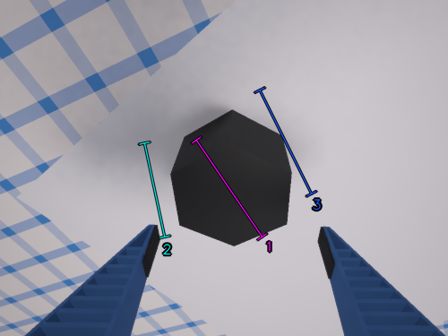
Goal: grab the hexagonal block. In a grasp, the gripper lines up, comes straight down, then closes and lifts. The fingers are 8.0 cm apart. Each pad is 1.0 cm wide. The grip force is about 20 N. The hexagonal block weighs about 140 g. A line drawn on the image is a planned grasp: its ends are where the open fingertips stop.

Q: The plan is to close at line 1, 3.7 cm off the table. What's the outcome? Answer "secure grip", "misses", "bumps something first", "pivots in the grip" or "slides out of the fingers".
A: secure grip
